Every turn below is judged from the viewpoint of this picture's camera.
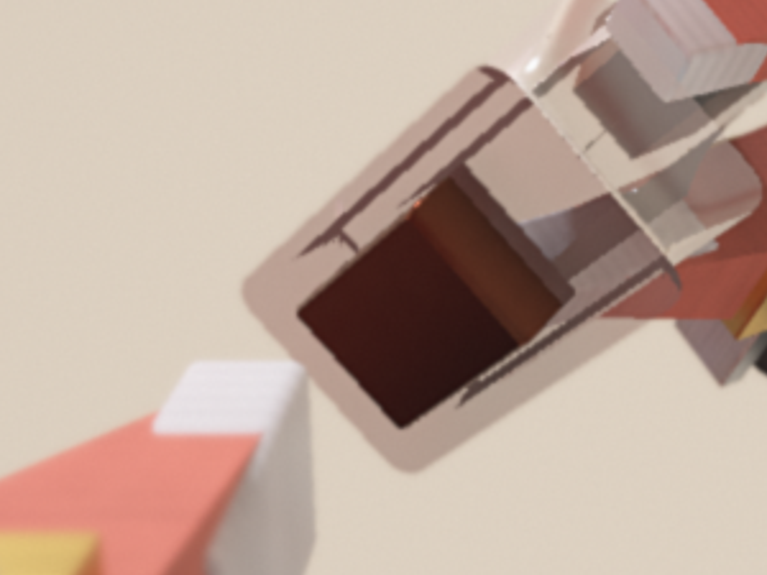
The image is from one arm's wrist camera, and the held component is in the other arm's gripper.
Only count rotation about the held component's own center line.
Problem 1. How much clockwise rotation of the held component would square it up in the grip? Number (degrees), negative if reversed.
-18
